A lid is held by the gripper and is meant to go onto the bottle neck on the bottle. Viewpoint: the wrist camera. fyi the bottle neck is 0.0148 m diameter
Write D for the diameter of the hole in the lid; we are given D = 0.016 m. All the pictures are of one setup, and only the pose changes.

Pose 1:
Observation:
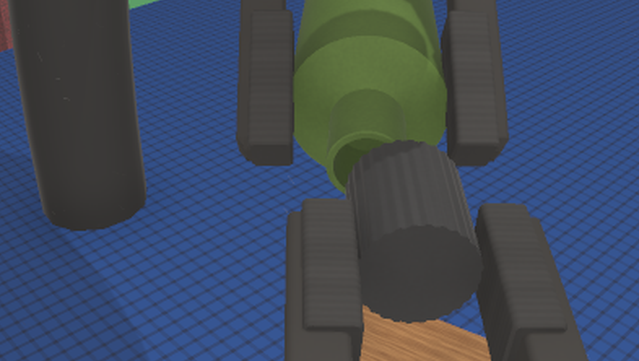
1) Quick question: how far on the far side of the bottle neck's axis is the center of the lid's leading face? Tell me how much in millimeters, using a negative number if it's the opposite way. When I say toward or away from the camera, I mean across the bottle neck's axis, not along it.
3

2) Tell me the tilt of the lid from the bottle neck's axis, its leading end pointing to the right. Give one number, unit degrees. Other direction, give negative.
-5

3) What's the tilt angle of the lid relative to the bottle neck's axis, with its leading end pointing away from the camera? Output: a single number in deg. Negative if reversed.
-1
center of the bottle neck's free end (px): (366, 167)

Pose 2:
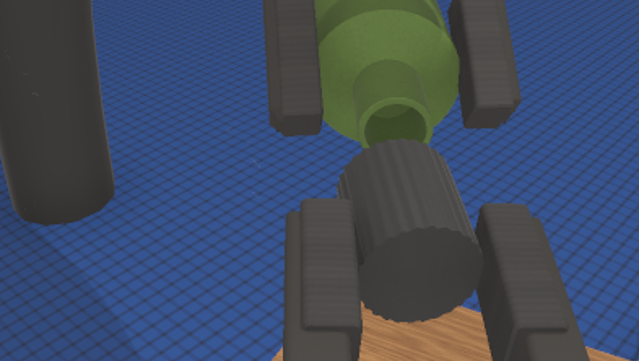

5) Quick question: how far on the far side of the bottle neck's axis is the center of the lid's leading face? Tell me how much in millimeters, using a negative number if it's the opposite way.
1

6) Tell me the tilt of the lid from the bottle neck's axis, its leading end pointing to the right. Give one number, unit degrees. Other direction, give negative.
-5

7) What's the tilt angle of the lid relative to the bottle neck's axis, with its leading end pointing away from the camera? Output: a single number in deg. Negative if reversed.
-3
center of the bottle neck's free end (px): (395, 131)

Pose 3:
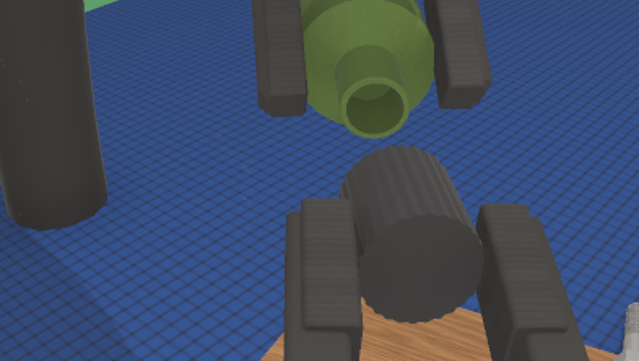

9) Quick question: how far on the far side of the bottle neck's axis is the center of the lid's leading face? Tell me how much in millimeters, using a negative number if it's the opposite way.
2

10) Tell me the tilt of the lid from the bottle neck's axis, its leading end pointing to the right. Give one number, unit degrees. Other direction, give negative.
-5

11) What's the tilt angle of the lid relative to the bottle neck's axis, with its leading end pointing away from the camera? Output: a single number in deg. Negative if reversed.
5
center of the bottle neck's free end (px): (375, 109)

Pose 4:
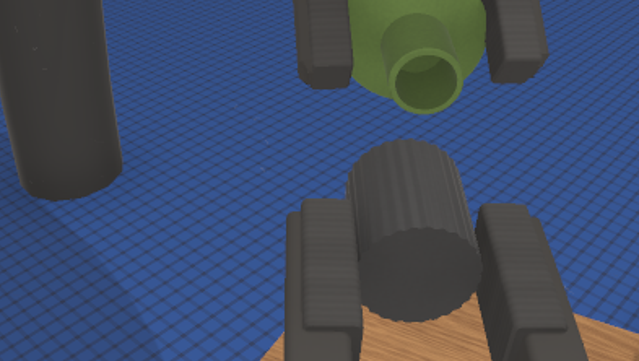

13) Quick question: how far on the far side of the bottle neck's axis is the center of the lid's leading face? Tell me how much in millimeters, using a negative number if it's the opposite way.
8

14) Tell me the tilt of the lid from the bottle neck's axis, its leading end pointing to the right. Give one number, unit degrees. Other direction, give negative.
0

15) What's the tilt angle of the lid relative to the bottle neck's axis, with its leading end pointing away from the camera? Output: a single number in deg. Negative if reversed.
0
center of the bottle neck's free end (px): (426, 82)

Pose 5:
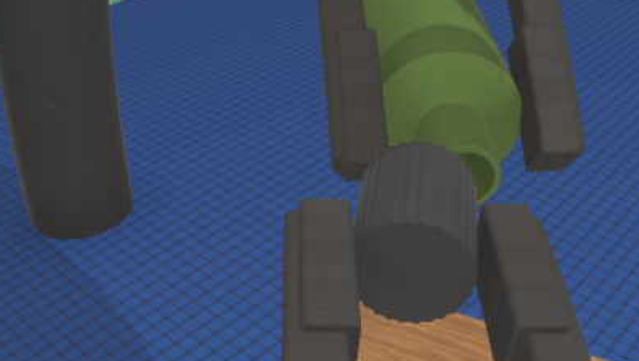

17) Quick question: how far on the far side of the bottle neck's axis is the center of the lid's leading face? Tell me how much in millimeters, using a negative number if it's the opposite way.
-5

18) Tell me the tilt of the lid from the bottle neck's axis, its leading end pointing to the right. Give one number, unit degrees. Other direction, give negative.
9

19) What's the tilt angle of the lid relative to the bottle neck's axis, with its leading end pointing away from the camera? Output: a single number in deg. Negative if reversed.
4
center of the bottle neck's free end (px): (463, 179)

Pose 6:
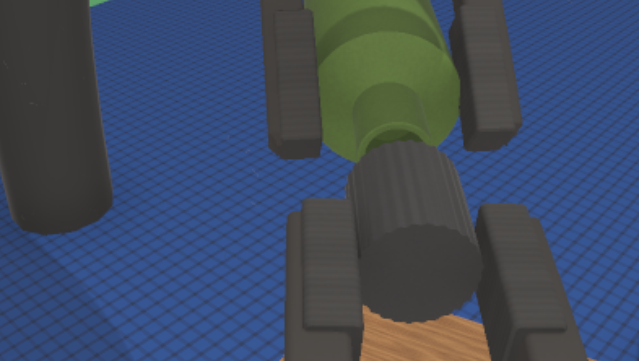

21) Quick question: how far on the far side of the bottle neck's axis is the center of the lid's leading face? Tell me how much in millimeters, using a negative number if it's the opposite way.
-1

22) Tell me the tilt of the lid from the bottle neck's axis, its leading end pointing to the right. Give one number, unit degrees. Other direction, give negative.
0

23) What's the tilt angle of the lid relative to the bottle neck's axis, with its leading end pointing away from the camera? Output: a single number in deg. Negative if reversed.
0
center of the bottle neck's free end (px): (396, 156)

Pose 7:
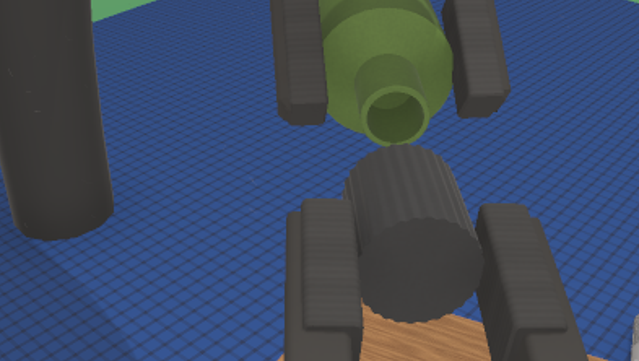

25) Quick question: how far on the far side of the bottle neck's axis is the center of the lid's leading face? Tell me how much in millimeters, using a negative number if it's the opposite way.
-1

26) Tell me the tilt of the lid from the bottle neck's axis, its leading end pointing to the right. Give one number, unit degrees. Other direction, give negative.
-2

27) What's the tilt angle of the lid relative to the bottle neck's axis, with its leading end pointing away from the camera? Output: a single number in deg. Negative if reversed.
3
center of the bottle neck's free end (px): (395, 117)
